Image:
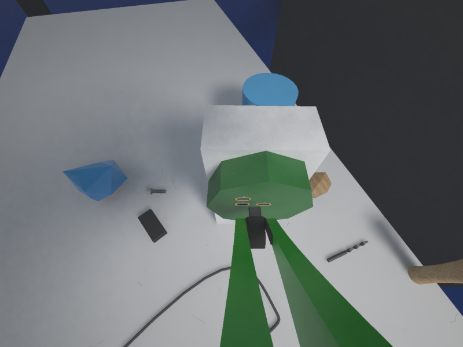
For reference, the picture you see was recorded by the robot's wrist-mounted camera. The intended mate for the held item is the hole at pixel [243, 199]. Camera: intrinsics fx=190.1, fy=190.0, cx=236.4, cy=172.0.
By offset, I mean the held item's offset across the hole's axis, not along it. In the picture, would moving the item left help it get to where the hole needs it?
Yes
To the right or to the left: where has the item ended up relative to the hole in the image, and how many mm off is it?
To the right, 7.6 mm
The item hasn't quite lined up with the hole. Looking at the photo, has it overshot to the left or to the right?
It has overshot to the right.
